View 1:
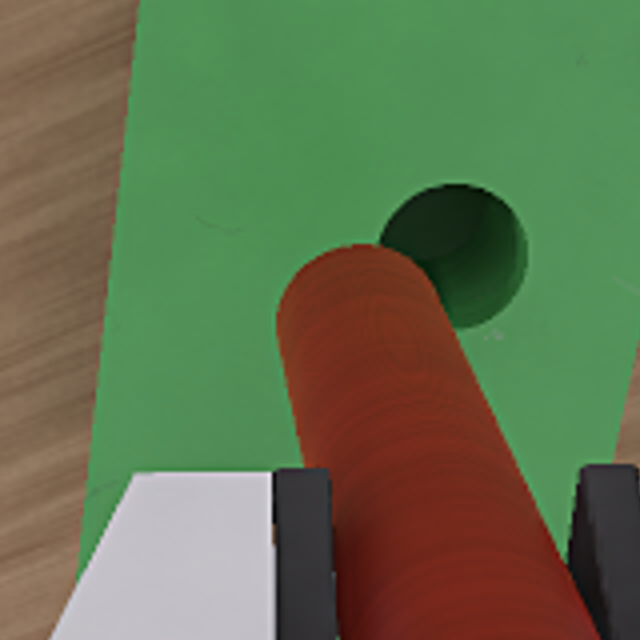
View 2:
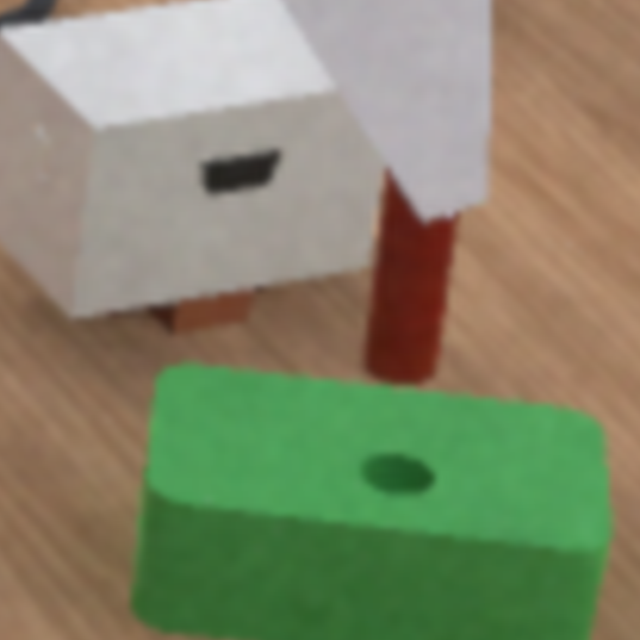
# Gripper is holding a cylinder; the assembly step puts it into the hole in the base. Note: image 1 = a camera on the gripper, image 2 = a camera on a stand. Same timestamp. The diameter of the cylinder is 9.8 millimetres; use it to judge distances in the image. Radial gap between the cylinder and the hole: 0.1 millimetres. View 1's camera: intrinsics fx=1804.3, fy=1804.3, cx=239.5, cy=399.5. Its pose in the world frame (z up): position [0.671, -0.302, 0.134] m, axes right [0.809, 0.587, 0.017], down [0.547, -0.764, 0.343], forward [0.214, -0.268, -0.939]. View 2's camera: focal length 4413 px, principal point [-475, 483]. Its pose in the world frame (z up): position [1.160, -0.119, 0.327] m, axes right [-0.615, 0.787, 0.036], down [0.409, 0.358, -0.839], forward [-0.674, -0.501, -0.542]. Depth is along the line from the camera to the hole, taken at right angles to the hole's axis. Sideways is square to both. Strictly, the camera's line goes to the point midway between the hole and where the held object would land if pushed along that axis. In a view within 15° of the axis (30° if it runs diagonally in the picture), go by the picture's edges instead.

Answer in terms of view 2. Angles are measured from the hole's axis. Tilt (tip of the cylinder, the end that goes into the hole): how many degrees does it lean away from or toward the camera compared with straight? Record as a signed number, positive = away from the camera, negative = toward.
3°
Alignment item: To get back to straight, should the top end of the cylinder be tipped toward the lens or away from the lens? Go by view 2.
The top end should be tipped 3° away from the lens.
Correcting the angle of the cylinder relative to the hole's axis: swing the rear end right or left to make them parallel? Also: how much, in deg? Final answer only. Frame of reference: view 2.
2° right
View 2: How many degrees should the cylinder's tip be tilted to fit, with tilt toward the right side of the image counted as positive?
-2°
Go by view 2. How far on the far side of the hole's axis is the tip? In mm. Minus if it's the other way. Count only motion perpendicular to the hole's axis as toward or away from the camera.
7
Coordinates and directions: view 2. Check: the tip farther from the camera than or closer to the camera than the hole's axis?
Farther
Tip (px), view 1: [358, 323]
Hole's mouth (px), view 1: [452, 258]
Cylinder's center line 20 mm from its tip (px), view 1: [405, 463]
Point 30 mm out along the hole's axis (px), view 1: [529, 420]
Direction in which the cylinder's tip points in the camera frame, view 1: [-0.05, -0.38, 0.92]
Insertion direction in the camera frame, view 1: [-0.02, -0.34, 0.94]
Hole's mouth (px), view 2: [397, 474]
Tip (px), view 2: [400, 364]
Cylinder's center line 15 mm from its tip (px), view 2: [412, 266]
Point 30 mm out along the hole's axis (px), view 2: [431, 274]
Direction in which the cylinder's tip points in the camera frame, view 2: [0.00, 0.82, 0.57]
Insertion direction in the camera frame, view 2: [-0.04, 0.84, 0.54]
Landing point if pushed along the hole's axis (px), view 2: [386, 444]
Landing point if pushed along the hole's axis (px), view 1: [343, 266]
